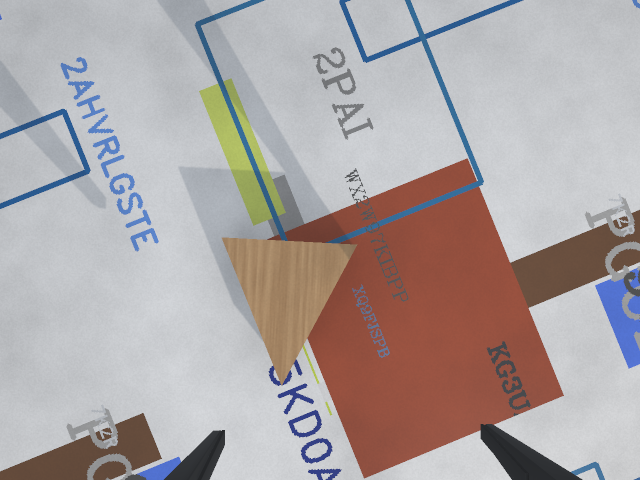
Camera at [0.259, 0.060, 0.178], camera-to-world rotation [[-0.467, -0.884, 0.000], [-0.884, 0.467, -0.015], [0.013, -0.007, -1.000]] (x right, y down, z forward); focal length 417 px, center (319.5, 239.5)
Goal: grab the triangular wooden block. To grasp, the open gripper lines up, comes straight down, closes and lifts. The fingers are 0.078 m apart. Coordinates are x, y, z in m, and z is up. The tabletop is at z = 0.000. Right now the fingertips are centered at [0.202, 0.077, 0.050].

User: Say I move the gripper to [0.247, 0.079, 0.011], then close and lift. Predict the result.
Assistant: It's held firmly, and lifts cleanly.

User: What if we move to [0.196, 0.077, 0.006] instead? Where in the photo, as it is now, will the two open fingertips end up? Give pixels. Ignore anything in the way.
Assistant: [254, 398] and [443, 394]

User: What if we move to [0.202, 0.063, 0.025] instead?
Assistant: [274, 386] and [486, 381]
